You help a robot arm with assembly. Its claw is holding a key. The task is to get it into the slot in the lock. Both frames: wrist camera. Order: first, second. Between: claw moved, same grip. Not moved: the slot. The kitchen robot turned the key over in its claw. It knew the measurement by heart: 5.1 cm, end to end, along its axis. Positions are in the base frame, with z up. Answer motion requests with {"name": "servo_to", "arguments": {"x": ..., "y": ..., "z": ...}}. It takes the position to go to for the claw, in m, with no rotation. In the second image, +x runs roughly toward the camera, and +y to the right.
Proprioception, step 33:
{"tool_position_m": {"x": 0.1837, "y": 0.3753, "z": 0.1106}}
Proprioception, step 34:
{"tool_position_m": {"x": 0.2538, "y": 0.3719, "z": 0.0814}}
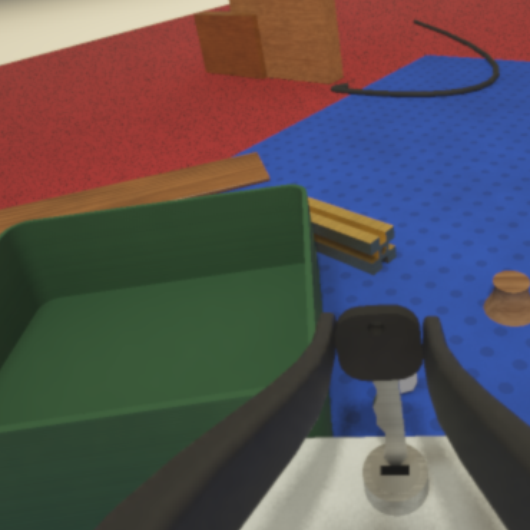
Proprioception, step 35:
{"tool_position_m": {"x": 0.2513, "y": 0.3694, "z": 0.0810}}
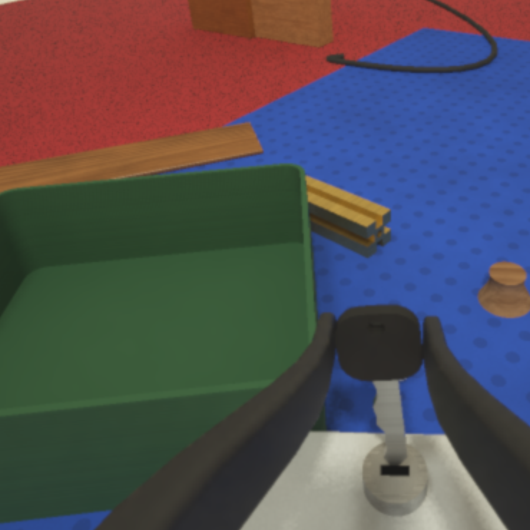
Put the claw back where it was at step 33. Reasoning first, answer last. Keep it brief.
Now at {"x": 0.2513, "y": 0.3694, "z": 0.0810}
Move by {"x": -0.0676, "y": 0.0059, "z": 0.0296}
x: 0.2513 - 0.0676 = 0.1837
y: 0.3694 + 0.0059 = 0.3753
z: 0.0810 + 0.0296 = 0.1106
=> {"name": "servo_to", "arguments": {"x": 0.1837, "y": 0.3753, "z": 0.1106}}
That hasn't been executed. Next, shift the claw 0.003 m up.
{"name": "servo_to", "arguments": {"x": 0.2513, "y": 0.3694, "z": 0.0840}}
